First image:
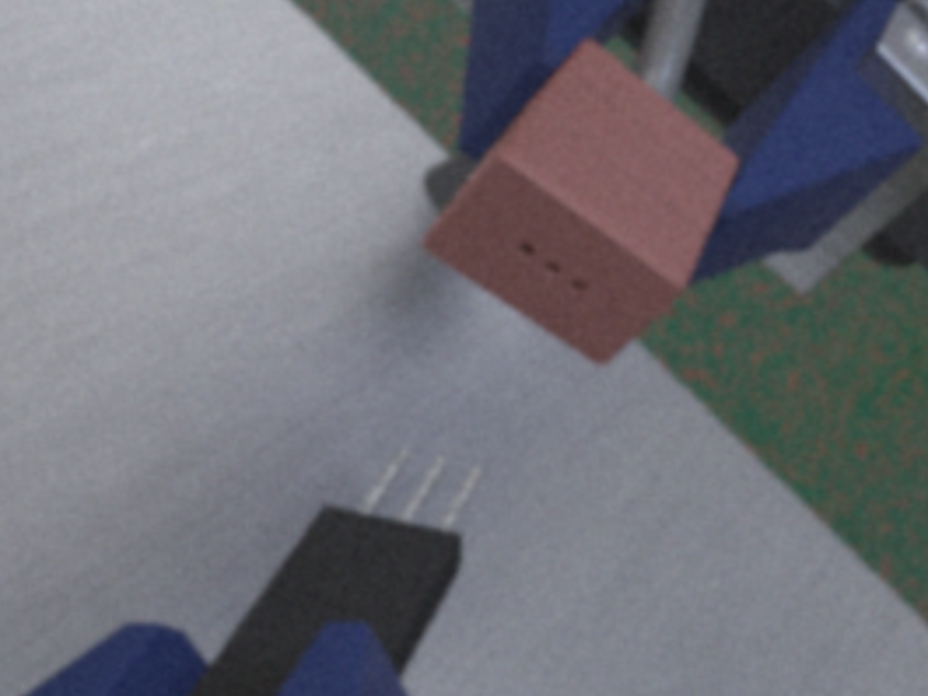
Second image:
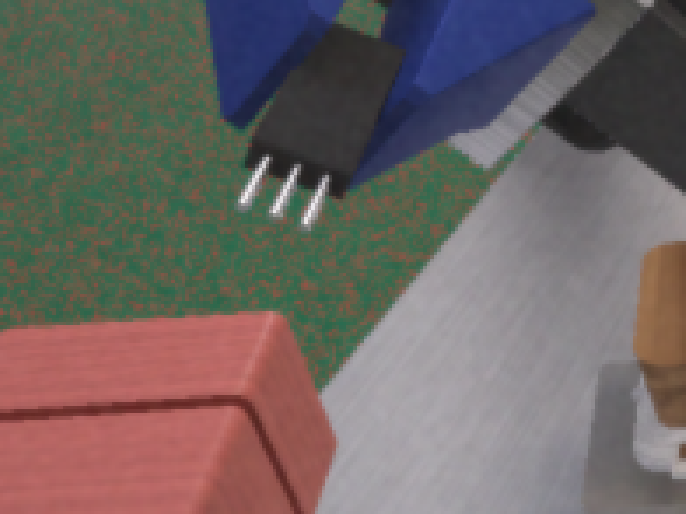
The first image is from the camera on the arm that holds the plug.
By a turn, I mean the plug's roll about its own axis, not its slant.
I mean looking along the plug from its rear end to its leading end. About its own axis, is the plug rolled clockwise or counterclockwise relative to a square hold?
clockwise
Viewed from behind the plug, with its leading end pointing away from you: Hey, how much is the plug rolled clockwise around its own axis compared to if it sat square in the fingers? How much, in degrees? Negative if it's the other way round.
18
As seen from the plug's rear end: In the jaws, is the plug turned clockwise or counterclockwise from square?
clockwise
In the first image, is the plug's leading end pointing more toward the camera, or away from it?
away
